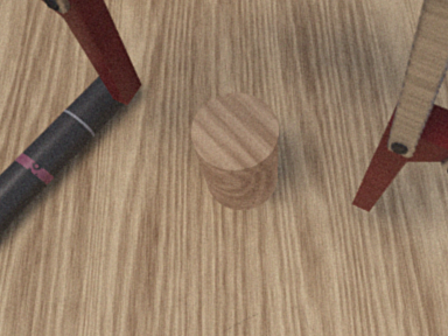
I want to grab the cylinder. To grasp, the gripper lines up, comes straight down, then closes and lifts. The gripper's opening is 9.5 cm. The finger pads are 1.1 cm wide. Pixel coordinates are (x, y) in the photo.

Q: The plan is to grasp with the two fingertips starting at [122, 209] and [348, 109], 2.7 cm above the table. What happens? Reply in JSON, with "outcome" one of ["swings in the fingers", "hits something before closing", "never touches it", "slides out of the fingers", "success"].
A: {"outcome": "success"}
